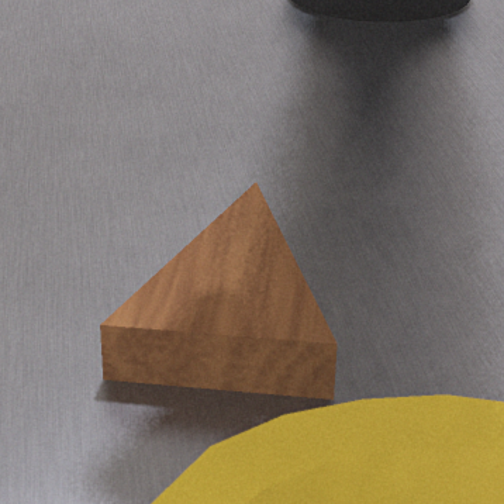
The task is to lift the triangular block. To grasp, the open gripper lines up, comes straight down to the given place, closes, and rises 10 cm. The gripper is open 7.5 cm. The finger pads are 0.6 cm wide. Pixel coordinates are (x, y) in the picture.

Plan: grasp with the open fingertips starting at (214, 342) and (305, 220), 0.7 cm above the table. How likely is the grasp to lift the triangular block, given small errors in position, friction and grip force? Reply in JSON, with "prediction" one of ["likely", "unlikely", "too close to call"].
{"prediction": "unlikely"}
